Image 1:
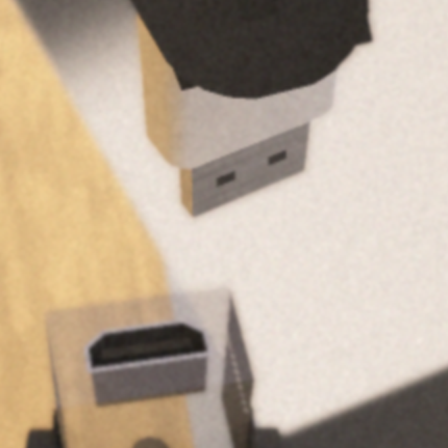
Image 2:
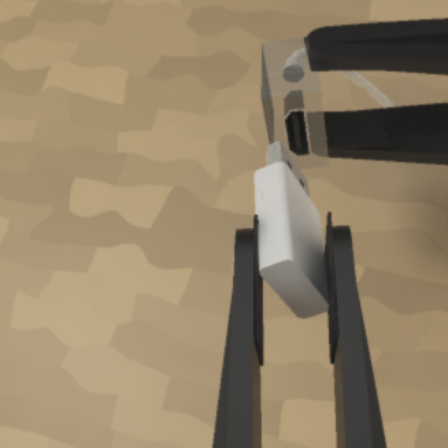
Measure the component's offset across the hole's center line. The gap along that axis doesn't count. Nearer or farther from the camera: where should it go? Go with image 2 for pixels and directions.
farther
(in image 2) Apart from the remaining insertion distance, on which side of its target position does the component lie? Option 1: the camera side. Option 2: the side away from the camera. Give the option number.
1
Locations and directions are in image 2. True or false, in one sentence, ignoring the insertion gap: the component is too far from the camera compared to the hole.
False, it is not too far from the camera.
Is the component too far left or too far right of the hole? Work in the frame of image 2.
left
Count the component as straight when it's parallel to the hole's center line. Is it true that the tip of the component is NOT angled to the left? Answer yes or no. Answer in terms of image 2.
no
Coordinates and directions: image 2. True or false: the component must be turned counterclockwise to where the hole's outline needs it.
False
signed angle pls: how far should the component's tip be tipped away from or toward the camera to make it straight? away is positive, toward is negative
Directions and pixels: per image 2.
+2°
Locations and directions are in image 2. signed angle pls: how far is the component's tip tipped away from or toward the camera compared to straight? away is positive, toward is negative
-2°
